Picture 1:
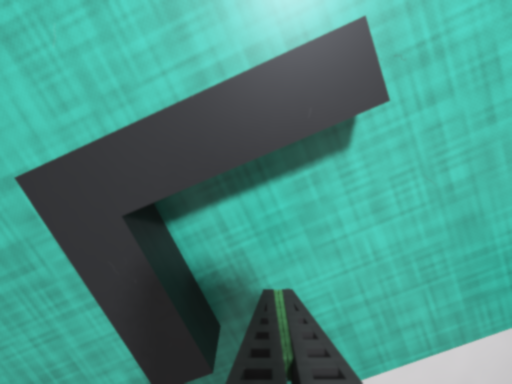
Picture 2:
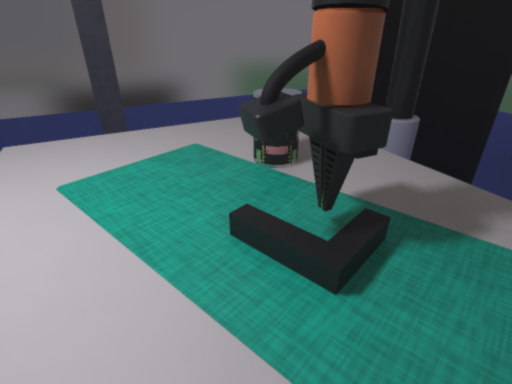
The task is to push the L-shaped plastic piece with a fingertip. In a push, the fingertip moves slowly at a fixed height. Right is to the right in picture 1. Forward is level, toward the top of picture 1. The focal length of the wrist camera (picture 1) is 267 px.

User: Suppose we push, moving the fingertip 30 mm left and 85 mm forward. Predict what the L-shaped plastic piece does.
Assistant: It slides, and turns counterclockwise by about 20° (seen from above).

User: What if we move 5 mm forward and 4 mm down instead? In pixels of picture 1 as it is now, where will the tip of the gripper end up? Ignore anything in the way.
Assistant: (276, 281)

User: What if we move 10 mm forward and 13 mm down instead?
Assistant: (275, 262)

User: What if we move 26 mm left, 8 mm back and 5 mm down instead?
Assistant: (218, 306)
